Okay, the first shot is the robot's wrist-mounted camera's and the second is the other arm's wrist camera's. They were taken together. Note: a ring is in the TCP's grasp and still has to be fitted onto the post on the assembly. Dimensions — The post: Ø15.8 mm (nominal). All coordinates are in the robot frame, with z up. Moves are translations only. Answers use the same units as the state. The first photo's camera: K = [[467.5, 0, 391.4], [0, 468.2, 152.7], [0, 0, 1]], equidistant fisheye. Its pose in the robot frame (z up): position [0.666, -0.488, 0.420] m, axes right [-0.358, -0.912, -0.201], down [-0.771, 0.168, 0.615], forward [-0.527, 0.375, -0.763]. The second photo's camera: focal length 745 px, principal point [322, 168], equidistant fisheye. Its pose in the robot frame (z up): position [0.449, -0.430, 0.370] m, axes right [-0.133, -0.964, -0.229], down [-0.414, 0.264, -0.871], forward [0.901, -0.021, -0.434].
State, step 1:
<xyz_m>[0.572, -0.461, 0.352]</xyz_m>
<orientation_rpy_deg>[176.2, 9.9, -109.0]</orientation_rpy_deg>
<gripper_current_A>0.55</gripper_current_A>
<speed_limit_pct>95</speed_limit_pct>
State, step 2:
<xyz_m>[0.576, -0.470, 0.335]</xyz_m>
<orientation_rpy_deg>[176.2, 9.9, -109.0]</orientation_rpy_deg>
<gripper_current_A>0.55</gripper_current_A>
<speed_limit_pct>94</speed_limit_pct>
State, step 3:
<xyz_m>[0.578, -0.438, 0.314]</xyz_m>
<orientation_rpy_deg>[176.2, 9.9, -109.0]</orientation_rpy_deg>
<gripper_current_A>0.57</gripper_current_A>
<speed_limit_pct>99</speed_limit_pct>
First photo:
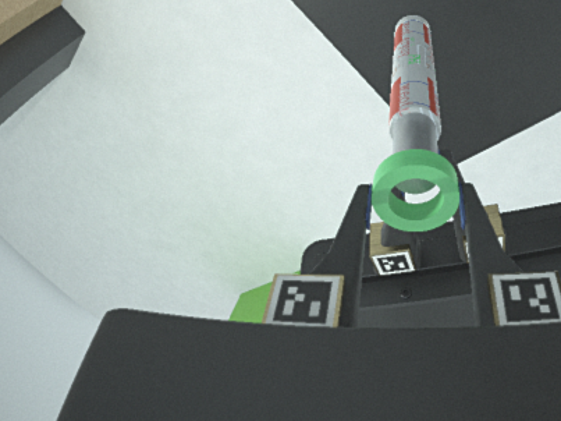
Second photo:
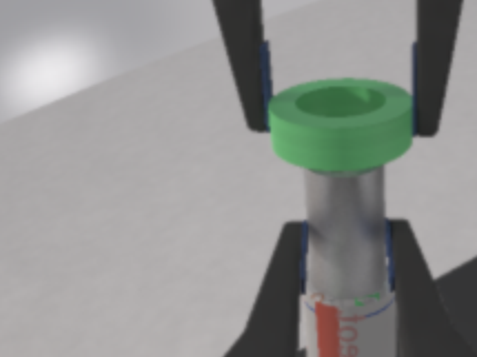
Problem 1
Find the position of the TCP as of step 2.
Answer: [0.576, -0.470, 0.335]

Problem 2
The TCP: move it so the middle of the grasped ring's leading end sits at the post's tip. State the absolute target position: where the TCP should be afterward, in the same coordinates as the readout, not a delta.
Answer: [0.578, -0.437, 0.310]

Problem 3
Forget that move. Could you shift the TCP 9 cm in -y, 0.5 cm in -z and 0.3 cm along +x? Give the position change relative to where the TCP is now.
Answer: [0.003, -0.090, -0.005]

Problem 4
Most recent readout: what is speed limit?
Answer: 99%
